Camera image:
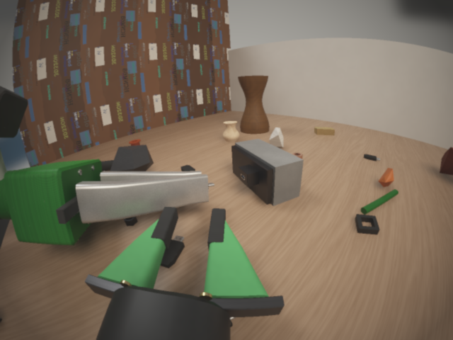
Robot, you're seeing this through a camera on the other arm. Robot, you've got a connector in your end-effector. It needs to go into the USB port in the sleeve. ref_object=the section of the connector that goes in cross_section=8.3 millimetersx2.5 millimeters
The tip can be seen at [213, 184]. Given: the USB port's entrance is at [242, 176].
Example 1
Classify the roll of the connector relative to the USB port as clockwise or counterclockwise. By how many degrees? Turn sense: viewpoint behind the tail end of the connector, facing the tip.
Can't tell exactly from this view: somewhere between 27° clockwise and 27° counterclockwise. I'd look again from closer, or from another side.
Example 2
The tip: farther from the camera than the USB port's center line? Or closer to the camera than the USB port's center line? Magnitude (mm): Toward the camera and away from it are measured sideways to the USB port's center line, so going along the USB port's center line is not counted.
Can't tell exactly from this view: probably between 3 mm closer and 8 mm farther. A closer look or another angle would help.
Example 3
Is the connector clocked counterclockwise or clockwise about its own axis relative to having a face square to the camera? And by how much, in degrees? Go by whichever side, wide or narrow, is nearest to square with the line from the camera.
Unclear from this view: probably between 39° clockwise and 15° counterclockwise. A closer look or another angle would help.
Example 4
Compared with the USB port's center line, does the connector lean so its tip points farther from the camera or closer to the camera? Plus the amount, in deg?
Hard to tell from this view: probably between 20° closer and 11° farther. I'd look again from closer, or from another side.
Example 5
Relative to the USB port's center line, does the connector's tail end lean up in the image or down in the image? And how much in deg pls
Hard to tell from this view: probably between 27° up and 4° down. I'd look again from closer, or from another side.
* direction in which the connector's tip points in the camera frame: [0.90, -0.11, 0.41]
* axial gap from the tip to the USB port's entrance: 32 mm
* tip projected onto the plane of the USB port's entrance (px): [242, 176]
